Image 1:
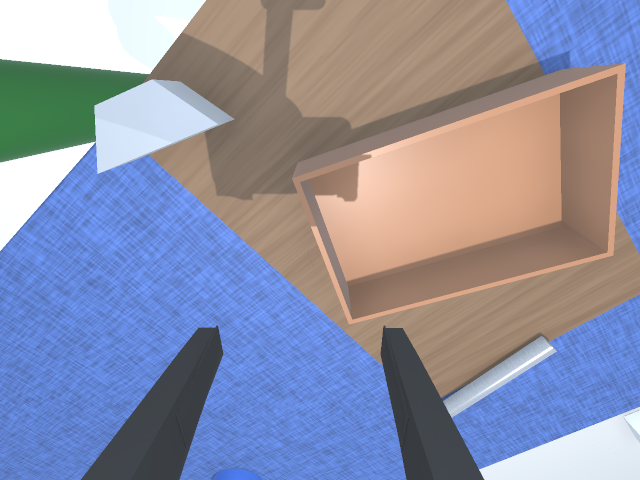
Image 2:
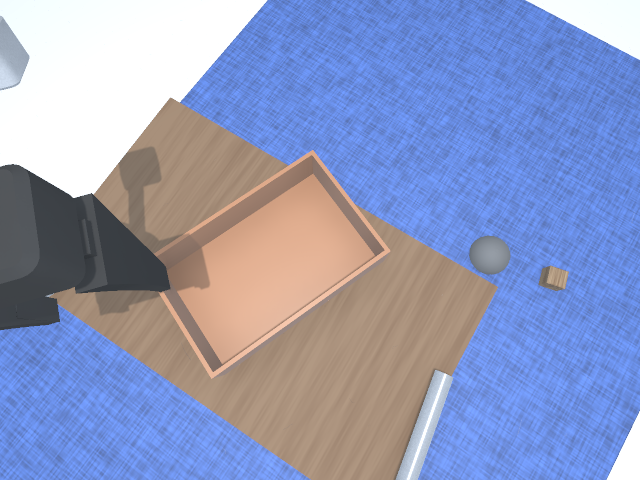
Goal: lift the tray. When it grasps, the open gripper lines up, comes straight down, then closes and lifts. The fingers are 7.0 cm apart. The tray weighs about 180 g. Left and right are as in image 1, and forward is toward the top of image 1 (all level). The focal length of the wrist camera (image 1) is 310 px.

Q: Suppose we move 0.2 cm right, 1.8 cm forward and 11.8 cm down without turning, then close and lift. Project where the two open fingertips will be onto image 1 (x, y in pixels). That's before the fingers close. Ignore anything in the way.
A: (266, 208) and (359, 208)

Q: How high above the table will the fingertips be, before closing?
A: 2.9 cm

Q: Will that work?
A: Yes.

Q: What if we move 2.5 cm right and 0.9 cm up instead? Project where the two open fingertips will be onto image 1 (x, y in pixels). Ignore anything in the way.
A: (275, 356) and (447, 357)

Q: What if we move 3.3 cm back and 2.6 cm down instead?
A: (243, 351) and (368, 351)

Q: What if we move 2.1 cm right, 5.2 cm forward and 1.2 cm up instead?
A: (250, 245) and (464, 245)

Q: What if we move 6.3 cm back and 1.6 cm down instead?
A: (244, 404) and (367, 405)

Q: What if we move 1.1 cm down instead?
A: (228, 322) and (377, 322)

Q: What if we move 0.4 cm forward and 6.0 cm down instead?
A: (249, 263) and (365, 263)

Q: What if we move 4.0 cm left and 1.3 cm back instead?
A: (137, 360) and (291, 361)

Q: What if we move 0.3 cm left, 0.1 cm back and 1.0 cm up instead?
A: (207, 360) and (379, 361)
